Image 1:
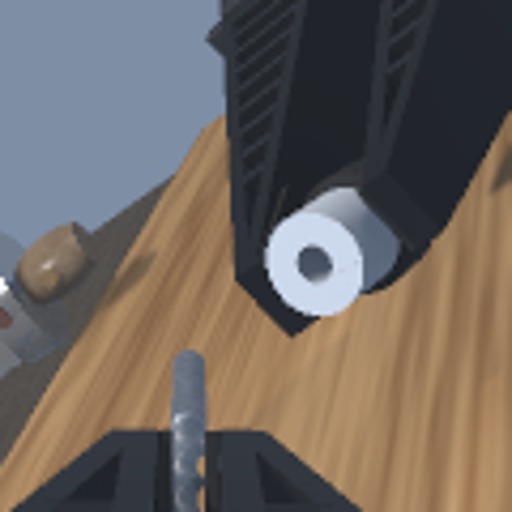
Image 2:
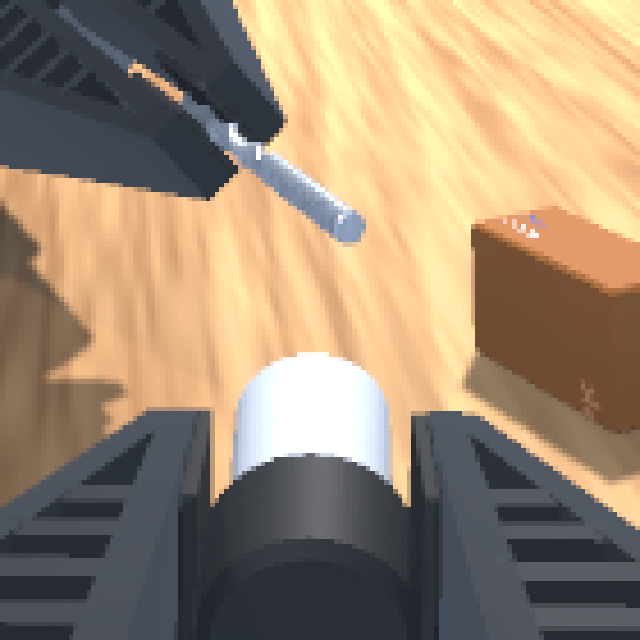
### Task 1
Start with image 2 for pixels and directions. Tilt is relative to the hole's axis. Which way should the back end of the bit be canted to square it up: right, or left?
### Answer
It should be canted right.
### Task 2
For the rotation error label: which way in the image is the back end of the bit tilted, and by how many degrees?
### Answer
Left, 23°
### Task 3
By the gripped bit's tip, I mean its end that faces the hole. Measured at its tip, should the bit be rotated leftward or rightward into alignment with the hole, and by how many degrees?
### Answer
Leftward, 23°
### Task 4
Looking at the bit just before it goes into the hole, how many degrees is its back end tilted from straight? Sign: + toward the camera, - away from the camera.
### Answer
-12°
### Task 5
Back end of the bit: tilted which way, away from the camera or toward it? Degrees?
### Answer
Away from the camera, 12°
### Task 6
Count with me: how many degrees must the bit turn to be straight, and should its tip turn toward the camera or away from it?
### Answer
12 degrees, away from the camera.
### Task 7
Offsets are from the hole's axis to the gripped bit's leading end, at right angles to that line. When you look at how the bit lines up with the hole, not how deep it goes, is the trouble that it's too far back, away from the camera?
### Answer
Yes
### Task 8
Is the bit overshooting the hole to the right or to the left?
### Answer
right
